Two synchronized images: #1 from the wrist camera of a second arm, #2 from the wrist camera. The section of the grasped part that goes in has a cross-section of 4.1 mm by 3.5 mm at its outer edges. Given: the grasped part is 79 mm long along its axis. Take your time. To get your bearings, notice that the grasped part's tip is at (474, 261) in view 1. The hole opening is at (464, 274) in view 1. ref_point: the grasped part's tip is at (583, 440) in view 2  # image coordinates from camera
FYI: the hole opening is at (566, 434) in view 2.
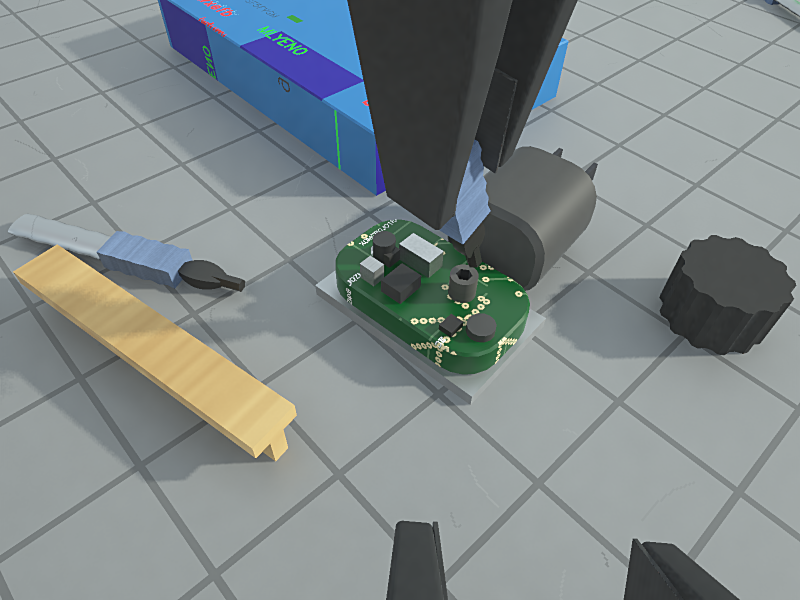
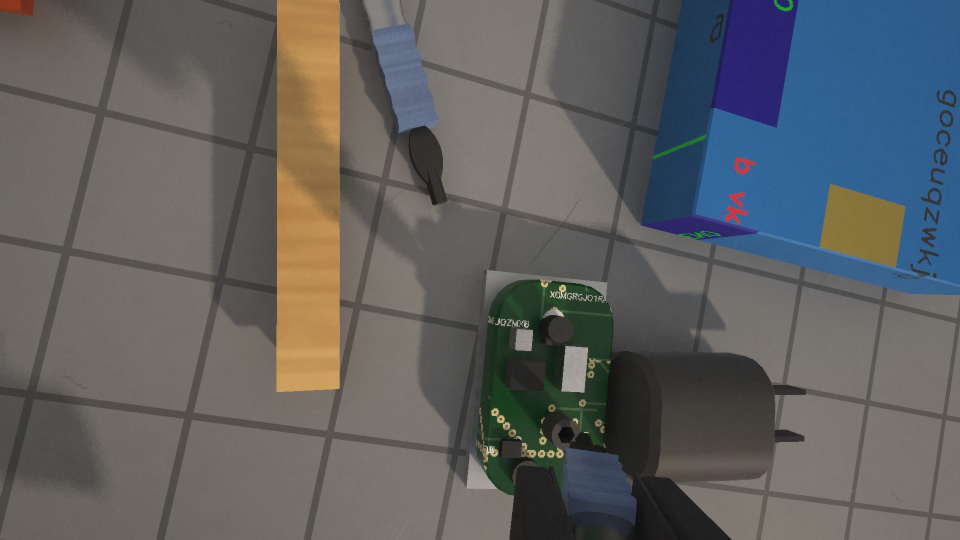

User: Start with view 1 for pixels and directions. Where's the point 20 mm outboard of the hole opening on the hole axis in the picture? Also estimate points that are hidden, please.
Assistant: (472, 215)

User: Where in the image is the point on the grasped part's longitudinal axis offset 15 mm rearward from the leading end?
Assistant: (467, 231)

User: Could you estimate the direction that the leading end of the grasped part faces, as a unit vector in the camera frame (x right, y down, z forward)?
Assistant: [0.21, 0.41, 0.89]

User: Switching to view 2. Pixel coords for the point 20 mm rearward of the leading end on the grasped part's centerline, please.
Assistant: (589, 468)

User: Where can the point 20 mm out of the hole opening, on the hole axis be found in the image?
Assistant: (604, 463)

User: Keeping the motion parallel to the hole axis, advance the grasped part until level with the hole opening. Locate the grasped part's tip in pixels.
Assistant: (579, 436)

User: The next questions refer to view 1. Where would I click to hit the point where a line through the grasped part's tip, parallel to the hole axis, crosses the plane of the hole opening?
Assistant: (473, 268)

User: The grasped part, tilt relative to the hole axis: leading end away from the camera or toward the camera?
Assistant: away

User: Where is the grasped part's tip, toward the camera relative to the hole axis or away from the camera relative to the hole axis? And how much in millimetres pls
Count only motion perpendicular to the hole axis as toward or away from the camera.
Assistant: away, 2.7 mm

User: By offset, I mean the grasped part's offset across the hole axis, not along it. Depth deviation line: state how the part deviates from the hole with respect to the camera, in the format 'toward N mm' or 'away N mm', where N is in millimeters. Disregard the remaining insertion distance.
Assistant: away 2.7 mm

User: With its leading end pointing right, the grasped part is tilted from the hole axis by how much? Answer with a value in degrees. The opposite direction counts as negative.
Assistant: 10.3

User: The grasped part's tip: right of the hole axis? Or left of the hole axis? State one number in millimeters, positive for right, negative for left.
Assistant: 2.1

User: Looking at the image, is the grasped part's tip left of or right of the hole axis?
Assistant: right

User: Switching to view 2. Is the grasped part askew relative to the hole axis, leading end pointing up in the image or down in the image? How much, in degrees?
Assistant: down, 1.5°

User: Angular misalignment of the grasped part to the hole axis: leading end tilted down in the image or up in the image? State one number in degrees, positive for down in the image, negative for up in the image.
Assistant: 1.5
